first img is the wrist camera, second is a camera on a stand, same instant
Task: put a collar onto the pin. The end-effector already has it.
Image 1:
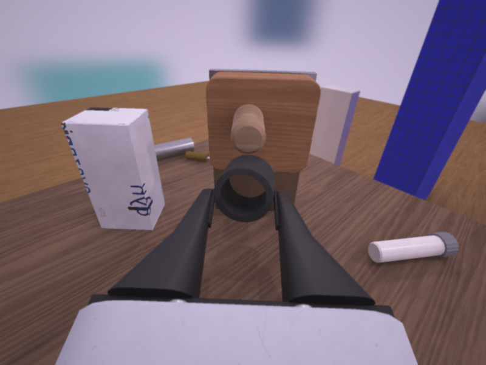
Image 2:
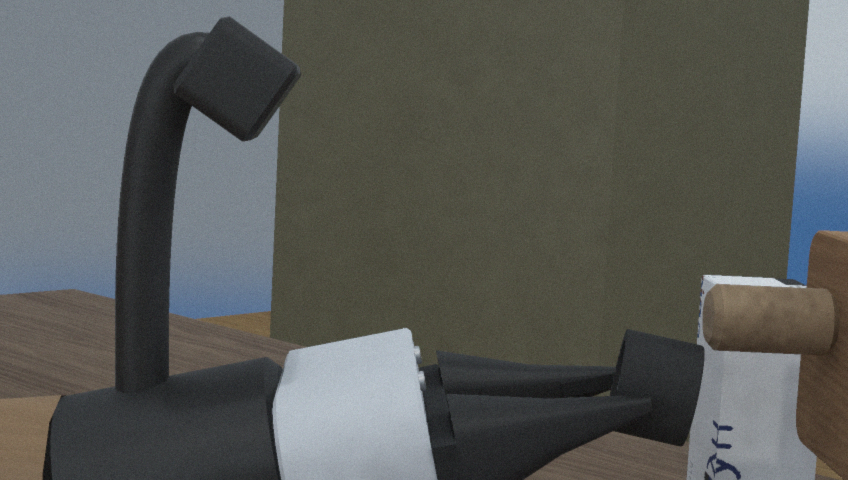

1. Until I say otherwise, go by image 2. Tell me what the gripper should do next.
Swing the collar's tail end 10° down in the image and 6° toward the camera, pivoting on its leading end. Shift the collar 21.1 mm up in the image and 2.6 mm toward the camera. Then slide it straight on.
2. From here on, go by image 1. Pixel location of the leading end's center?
[249, 179]
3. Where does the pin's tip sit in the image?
[248, 139]
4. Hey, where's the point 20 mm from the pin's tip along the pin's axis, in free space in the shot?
[247, 158]
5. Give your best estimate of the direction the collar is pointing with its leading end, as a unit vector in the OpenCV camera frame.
[0.16, -0.40, 0.90]
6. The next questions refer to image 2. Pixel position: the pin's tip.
[708, 316]
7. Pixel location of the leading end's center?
[692, 396]
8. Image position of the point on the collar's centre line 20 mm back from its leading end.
[618, 379]
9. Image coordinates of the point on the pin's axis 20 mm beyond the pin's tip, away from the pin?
[633, 313]
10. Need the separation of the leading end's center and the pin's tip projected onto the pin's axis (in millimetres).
2.9 mm
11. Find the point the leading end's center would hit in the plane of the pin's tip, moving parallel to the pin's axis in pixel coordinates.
[703, 396]
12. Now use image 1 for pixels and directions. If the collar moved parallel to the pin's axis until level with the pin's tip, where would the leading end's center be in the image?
[249, 176]
